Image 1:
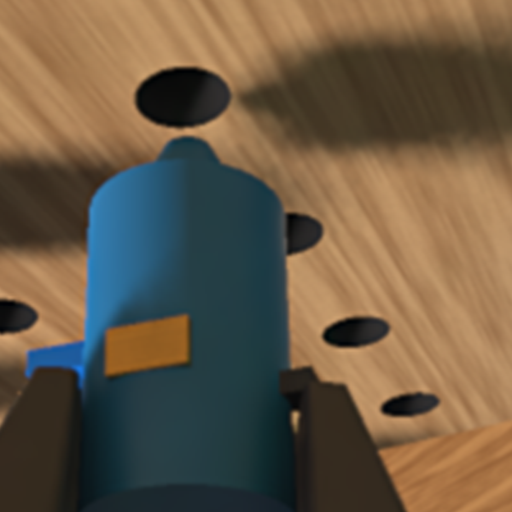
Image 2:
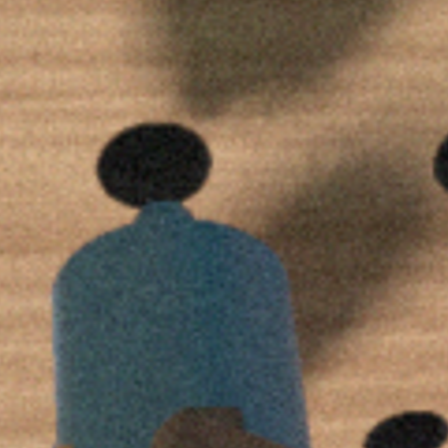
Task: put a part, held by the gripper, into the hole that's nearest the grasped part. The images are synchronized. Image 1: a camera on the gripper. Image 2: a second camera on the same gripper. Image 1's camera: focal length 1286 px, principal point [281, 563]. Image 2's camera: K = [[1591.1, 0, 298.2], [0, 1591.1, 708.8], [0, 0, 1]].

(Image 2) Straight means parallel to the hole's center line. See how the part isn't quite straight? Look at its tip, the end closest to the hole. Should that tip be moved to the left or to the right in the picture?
Left
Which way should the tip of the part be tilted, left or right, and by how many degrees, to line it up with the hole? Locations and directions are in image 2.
Left, 4 degrees
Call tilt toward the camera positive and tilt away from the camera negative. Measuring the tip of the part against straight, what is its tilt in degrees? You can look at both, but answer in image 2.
+3°
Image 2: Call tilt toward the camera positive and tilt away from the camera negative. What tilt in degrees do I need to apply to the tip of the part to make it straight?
-3°
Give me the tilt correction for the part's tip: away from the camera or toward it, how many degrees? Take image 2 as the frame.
Away from the camera, 3°
